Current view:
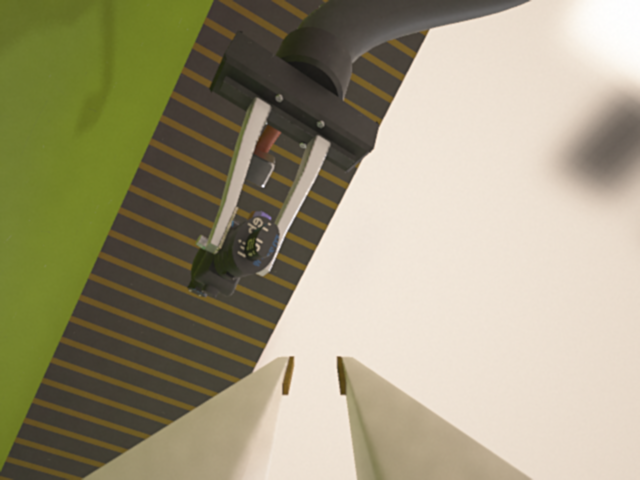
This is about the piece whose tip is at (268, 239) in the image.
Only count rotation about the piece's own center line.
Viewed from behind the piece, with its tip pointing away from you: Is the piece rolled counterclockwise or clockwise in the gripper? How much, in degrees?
3.2 degrees counterclockwise
